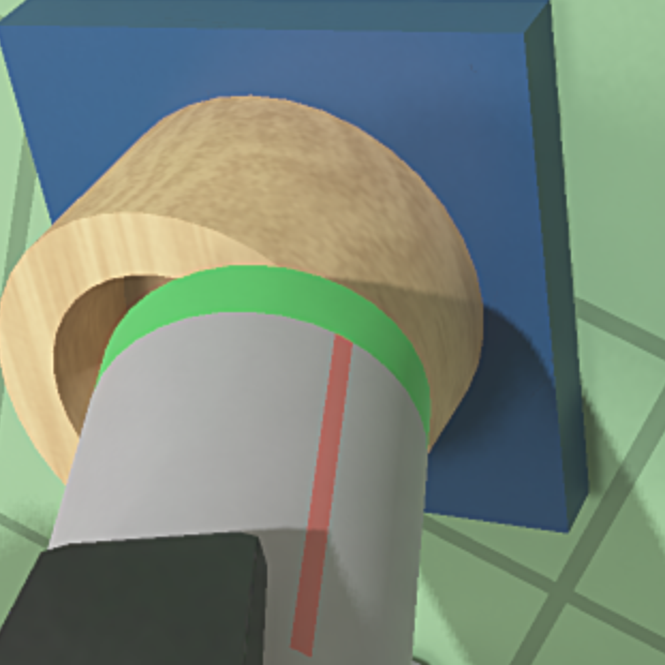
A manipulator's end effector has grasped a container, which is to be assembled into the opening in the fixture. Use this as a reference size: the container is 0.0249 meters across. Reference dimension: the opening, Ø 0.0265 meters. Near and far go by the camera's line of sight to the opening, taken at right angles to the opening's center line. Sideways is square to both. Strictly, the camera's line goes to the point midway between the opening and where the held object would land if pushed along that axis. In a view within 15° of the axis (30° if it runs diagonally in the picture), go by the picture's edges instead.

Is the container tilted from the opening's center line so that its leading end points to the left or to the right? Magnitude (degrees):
17° left

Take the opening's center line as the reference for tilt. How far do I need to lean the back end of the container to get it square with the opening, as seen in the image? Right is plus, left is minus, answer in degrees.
-17°

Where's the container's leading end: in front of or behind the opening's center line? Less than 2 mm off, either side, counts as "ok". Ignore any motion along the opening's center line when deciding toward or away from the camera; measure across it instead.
in front

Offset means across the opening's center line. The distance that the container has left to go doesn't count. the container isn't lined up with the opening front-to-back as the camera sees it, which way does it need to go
back, away from the camera

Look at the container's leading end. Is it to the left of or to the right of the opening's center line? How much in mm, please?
4 mm right

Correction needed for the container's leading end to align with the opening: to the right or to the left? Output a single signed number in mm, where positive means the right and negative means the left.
-4
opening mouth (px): x=190, y=411
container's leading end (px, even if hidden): x=267, y=383
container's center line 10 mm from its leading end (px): x=251, y=472
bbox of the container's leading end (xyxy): [133, 271, 405, 483]
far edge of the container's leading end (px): x=207, y=467
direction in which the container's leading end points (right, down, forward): [0.12, -0.71, 0.69]
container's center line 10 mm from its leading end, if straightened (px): x=208, y=461
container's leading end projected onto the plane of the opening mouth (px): x=298, y=343
